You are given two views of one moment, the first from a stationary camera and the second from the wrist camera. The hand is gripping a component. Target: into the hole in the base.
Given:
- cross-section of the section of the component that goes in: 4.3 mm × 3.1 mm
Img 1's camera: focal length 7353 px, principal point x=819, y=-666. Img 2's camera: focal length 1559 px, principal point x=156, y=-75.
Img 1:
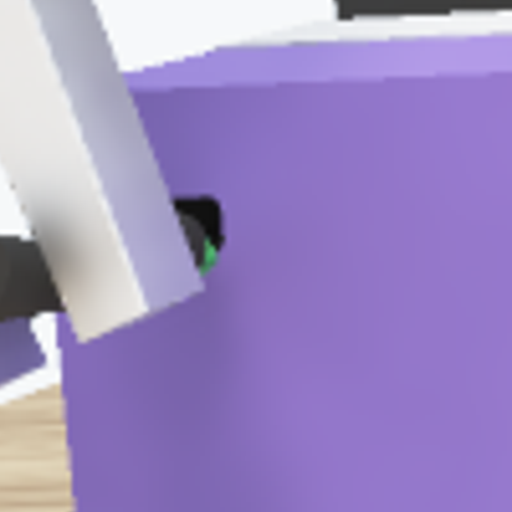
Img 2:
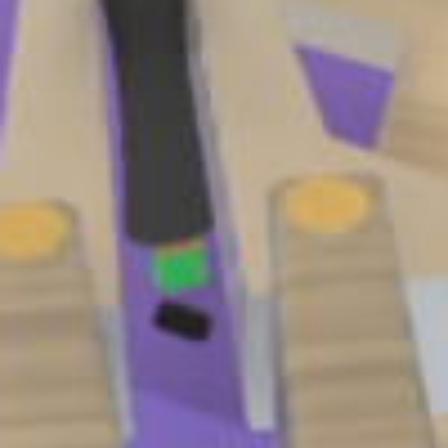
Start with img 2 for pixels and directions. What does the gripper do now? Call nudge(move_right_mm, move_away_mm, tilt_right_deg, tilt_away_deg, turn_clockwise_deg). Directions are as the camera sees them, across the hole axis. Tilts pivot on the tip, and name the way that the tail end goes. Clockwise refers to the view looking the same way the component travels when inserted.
nudge(1.2, -2.0, 15, 5, 31)
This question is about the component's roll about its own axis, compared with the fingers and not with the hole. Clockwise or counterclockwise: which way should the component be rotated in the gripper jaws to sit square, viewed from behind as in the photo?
Clockwise
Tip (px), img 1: x=185, y=260
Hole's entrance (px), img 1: x=190, y=225
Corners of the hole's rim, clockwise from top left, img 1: x=158, y=199, x=218, y=197, x=223, y=251, x=163, y=253
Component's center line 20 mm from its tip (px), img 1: x=78, y=272
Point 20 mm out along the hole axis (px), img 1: x=20, y=273
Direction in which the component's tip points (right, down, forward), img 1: [0.26, 0.08, 0.96]
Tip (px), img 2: x=180, y=276
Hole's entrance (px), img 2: x=183, y=321
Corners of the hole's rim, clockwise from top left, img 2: x=162, y=298, x=214, y=316, x=204, y=344, x=150, y=325
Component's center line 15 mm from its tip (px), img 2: x=163, y=147
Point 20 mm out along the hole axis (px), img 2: x=225, y=144
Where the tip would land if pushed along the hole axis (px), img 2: x=174, y=301
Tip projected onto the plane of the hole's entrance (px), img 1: x=210, y=252
